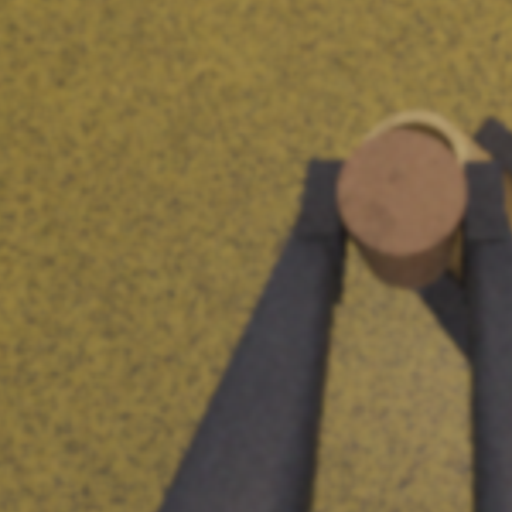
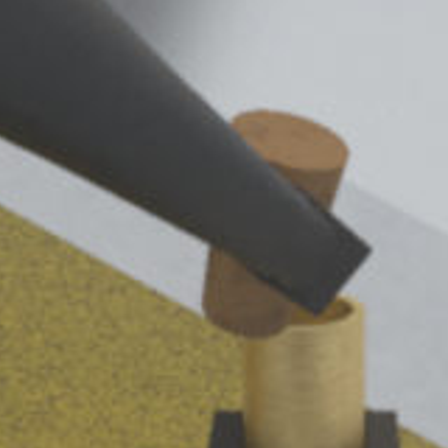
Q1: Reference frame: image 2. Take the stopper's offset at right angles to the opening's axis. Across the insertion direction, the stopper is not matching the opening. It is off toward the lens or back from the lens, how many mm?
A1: Toward the lens, 9 mm.

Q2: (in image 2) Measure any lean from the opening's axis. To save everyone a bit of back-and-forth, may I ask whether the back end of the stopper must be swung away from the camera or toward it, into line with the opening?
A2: Away

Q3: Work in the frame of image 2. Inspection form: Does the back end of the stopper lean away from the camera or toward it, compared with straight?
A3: The back end leans 16° toward the camera.

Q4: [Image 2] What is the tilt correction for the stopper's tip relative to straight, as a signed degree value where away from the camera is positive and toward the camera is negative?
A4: -16°

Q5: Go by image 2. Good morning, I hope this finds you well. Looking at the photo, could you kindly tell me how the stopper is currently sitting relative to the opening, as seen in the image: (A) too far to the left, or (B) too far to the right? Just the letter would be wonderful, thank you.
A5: A

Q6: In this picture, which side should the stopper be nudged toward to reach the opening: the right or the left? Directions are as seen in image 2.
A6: It should be nudged toward the right.

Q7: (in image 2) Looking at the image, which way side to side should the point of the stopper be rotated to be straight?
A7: Right

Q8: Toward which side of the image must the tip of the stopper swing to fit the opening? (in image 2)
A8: Right
